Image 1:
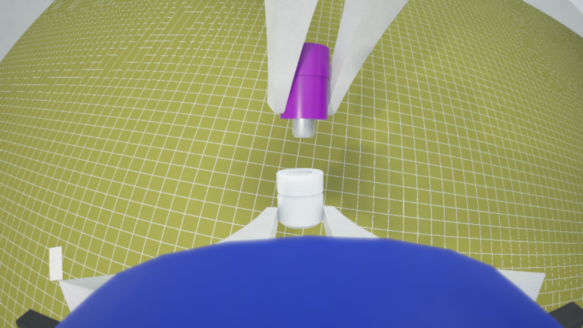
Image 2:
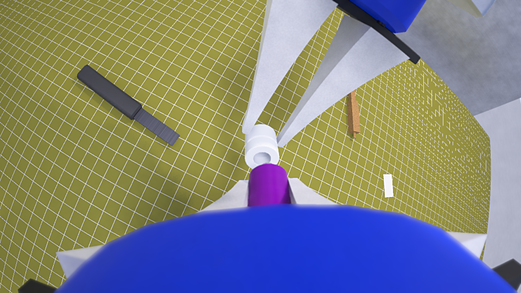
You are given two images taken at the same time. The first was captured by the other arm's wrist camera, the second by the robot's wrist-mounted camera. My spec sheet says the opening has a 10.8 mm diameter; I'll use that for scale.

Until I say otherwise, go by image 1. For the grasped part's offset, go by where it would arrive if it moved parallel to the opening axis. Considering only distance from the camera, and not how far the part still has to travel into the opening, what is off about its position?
It is too close to the camera
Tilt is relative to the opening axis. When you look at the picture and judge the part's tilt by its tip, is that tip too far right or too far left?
The tip is too far left.
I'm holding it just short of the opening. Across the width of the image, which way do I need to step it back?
To the left.
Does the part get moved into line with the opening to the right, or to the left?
left
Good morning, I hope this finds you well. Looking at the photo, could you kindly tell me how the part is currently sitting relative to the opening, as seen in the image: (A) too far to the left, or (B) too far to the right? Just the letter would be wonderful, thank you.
B
